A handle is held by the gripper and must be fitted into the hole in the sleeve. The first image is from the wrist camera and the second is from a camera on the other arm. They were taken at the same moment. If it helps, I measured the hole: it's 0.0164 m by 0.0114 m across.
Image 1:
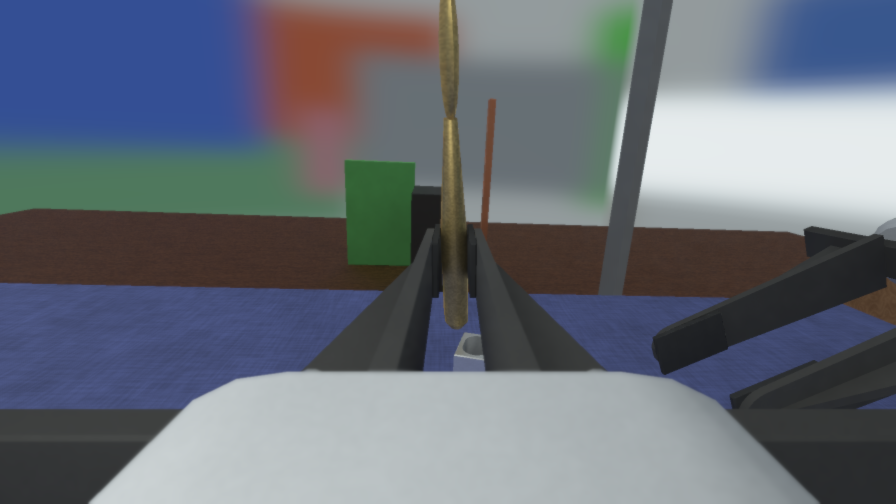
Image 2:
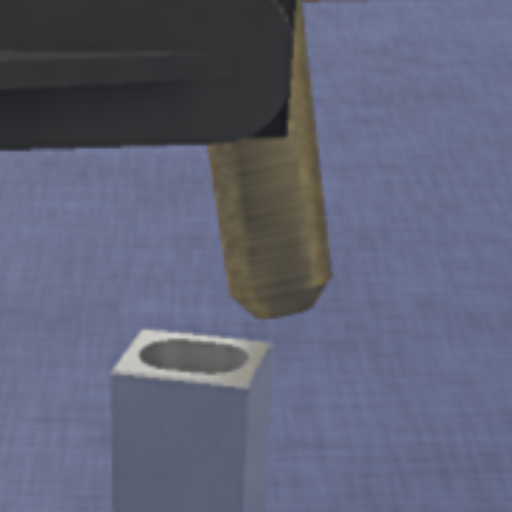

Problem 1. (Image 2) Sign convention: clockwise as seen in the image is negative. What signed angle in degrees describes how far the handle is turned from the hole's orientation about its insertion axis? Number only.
20
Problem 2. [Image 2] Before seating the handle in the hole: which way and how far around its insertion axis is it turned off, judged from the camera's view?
counterclockwise 20°
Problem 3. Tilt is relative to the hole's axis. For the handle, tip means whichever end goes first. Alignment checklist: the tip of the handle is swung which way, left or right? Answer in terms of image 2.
right
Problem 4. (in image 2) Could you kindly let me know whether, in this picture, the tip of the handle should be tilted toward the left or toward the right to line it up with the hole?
The tip should be tilted toward the left.
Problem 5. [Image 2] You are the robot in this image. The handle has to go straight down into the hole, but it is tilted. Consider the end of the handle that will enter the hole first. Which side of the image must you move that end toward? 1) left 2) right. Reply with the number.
1
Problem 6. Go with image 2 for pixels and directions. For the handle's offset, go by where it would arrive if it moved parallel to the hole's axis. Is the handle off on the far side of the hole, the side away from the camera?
Yes
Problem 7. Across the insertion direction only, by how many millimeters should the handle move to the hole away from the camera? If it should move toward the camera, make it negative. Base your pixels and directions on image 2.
-9 mm
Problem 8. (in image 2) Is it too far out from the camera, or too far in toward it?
Too far out from the camera, 9 mm.
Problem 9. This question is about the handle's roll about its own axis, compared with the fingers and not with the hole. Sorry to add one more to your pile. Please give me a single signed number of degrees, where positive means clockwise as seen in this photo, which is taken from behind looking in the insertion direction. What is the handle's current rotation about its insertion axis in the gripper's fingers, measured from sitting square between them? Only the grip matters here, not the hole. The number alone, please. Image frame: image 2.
-7
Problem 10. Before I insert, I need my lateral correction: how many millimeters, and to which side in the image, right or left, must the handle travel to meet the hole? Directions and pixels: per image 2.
13 mm, left
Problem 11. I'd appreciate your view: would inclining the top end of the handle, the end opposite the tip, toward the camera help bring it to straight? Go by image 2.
Yes
